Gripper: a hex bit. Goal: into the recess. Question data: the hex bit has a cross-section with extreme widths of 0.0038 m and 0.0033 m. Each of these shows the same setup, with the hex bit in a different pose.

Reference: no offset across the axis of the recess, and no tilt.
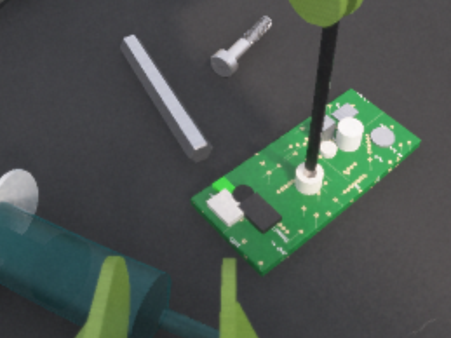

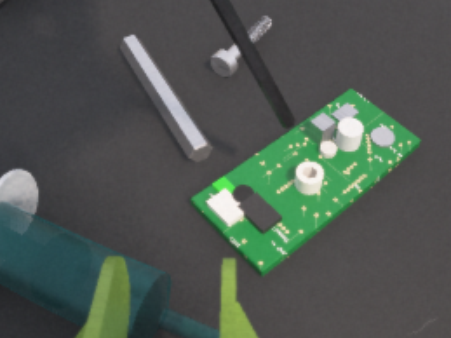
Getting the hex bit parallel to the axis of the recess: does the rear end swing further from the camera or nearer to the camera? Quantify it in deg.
4° nearer
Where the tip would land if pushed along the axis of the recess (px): [284, 174]
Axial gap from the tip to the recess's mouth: 21.4 mm

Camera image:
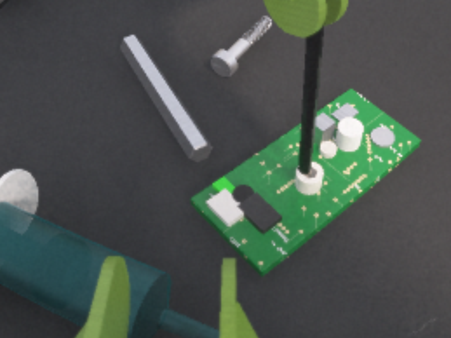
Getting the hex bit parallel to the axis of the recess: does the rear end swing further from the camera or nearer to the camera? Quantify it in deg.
2° further
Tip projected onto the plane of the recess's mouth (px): [303, 175]
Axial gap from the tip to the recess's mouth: 2.5 mm

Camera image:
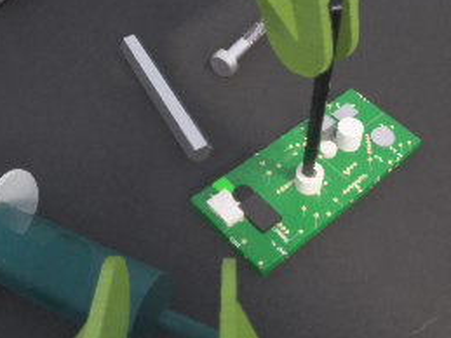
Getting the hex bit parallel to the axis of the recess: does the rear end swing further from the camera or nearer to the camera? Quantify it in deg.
12° further
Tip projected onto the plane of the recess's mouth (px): [307, 174]
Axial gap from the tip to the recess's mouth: 1.1 mm

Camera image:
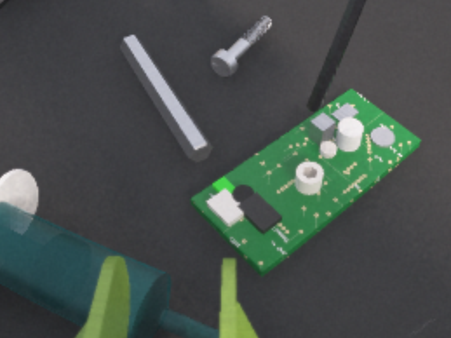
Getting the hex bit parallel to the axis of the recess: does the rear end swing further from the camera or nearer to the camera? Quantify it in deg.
17° nearer
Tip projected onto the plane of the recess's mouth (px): [304, 170]
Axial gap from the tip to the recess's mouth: 25.7 mm

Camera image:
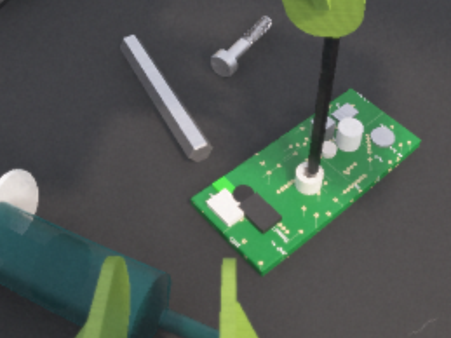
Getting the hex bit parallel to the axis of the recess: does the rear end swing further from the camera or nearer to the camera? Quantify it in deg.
0°
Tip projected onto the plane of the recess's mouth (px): [312, 170]
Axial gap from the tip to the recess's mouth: 0.1 mm

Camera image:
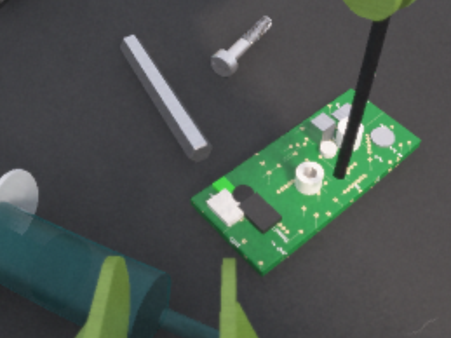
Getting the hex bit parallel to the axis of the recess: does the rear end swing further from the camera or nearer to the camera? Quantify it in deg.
2° nearer
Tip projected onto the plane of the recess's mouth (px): [334, 194]
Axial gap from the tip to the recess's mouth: 9.2 mm

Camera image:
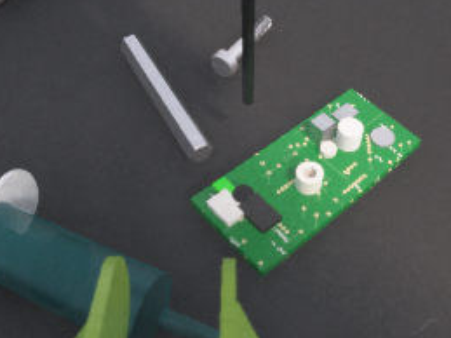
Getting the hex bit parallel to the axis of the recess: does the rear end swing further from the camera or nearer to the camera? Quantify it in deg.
0°
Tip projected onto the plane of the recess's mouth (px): [247, 118]
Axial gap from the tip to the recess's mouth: 7.4 mm
